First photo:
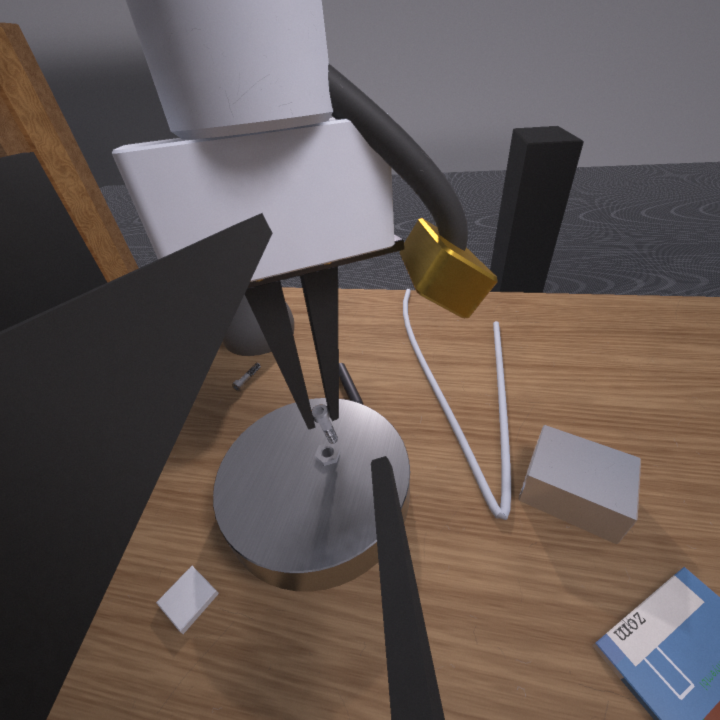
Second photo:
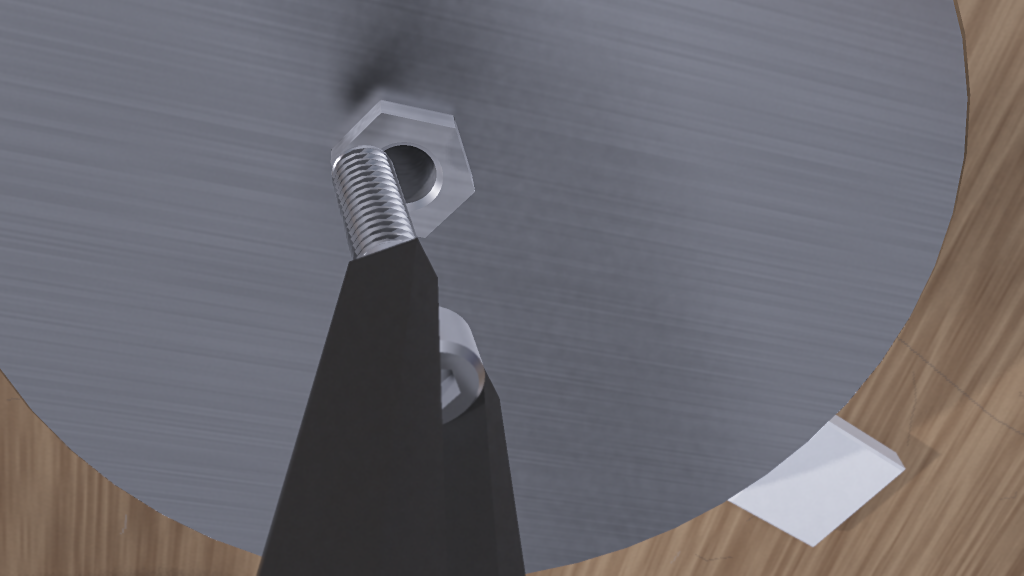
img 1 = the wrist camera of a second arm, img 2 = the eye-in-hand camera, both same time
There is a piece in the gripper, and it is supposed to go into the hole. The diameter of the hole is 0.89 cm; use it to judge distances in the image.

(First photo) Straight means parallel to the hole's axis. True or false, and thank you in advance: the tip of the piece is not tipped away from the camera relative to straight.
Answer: False
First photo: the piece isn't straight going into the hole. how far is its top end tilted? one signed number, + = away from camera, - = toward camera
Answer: -7°
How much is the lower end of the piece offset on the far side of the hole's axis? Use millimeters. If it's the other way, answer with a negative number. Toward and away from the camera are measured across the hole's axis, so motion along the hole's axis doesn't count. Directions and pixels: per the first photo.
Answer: +4.1
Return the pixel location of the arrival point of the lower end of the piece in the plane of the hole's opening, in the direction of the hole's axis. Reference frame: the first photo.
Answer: (334, 445)
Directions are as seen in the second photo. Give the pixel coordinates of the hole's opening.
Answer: (403, 177)
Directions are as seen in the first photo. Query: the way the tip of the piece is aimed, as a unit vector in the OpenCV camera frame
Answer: [0.19, 0.65, 0.73]
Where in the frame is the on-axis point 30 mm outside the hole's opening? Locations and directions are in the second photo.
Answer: (411, 302)
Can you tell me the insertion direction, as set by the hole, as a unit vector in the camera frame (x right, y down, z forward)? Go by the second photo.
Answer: [-0.11, -0.55, 0.83]
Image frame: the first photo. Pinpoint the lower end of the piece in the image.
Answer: (333, 439)
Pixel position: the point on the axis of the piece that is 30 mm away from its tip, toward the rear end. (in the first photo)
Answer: (323, 418)
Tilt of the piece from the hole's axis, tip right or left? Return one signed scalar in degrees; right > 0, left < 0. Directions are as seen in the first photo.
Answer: +8
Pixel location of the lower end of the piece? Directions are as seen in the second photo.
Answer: (361, 170)
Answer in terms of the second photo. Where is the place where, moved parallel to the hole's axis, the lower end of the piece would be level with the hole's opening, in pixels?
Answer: (361, 142)
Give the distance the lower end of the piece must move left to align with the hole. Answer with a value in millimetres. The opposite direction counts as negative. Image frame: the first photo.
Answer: +6.3
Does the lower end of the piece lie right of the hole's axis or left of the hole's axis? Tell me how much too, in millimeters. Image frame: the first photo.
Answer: right, 6.3 mm
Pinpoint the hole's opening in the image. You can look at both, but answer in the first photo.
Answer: (327, 451)
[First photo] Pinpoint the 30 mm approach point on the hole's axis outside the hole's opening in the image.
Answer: (321, 426)
